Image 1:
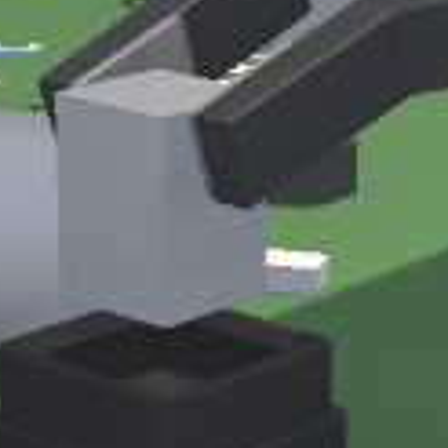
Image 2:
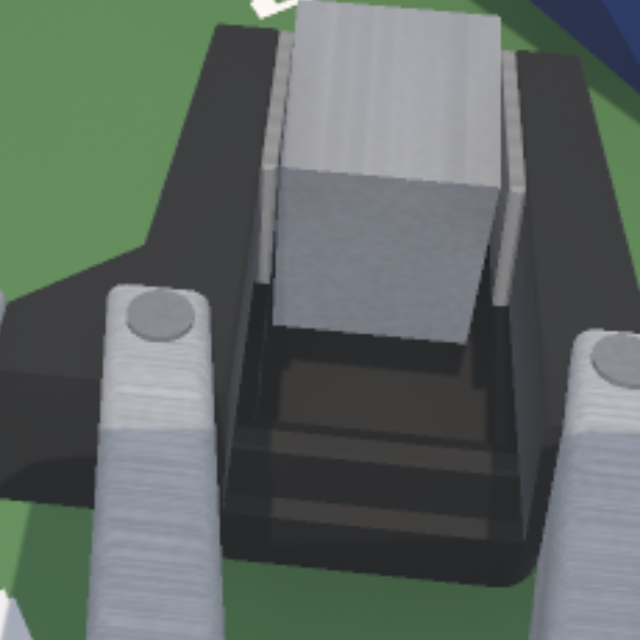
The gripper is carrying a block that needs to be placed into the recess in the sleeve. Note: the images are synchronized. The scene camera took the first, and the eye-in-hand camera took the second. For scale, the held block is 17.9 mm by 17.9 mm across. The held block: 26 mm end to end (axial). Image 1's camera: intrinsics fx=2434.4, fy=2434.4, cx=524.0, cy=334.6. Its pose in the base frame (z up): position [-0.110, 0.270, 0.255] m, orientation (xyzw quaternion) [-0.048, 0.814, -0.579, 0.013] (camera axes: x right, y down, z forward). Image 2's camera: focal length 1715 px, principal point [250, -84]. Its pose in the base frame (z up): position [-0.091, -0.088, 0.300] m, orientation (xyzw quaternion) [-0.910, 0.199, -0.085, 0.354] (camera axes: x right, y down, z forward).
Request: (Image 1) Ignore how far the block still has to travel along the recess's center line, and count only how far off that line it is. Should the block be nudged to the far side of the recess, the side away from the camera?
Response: Yes
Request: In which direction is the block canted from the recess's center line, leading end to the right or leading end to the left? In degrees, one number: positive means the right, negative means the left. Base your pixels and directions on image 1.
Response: 0
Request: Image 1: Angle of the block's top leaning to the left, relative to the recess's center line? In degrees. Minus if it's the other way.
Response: 0
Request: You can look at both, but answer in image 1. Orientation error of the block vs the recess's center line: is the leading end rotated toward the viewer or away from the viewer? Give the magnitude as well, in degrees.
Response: 0 degrees
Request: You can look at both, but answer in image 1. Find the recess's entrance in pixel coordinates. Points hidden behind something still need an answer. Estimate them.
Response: [165, 342]
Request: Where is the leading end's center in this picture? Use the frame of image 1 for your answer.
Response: [163, 295]
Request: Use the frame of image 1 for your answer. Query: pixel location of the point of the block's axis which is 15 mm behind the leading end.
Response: [162, 179]
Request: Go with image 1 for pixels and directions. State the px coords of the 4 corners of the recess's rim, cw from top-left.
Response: [31, 344], [163, 300], [297, 339], [168, 388]
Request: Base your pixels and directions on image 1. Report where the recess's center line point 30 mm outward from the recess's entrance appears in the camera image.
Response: [162, 112]
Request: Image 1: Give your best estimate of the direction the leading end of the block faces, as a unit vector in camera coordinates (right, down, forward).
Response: [-0.04, 0.94, 0.33]
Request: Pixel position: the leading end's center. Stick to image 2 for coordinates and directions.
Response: [373, 250]
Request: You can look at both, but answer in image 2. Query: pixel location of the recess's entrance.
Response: [386, 310]
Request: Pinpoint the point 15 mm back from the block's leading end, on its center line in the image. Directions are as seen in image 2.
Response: [385, 161]
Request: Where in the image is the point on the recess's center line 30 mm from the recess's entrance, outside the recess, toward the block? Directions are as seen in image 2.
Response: [411, 131]
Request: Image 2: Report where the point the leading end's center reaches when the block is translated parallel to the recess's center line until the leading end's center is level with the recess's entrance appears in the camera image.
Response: [369, 289]
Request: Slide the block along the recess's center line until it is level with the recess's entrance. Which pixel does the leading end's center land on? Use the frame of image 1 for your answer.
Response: [164, 349]
